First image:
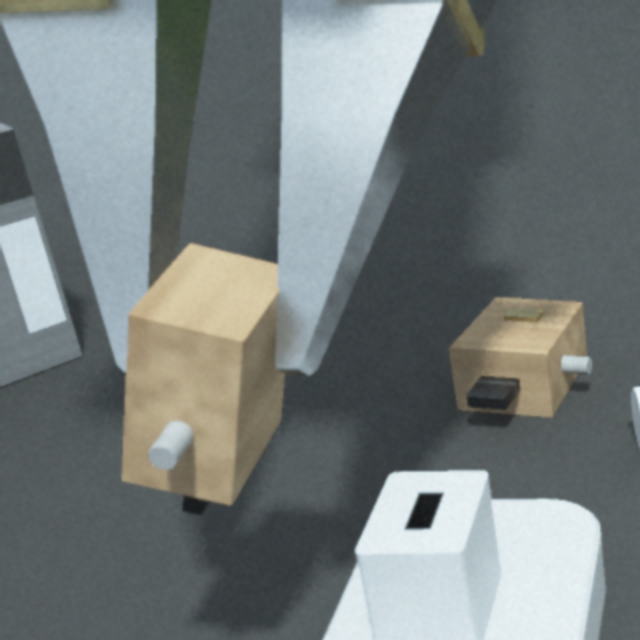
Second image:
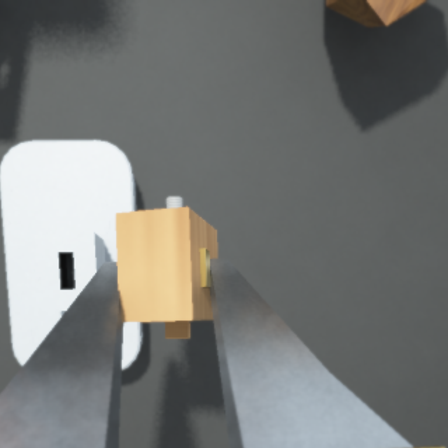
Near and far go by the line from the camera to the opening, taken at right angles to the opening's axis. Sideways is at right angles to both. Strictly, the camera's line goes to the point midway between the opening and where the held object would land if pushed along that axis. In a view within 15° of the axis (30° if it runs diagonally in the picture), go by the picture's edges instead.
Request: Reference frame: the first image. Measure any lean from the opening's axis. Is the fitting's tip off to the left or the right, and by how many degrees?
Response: The left, 14°
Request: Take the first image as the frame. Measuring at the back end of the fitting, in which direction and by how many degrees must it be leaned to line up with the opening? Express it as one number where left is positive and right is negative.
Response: +14°
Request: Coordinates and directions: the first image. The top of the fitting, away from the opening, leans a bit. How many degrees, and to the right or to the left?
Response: 14° to the right
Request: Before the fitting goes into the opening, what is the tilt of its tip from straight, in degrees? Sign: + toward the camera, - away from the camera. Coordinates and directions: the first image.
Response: -10°
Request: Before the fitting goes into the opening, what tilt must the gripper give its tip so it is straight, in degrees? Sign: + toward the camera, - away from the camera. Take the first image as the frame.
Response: +10°
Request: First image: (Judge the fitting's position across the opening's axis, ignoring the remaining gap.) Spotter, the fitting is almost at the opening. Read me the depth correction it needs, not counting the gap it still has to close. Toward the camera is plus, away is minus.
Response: +15.5 mm
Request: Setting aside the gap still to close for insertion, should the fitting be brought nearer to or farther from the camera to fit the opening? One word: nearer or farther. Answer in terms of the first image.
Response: nearer
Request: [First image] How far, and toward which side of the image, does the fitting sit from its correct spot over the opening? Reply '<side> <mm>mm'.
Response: left 28.5mm
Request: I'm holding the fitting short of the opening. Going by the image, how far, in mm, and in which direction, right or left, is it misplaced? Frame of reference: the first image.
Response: 28.5 mm, left
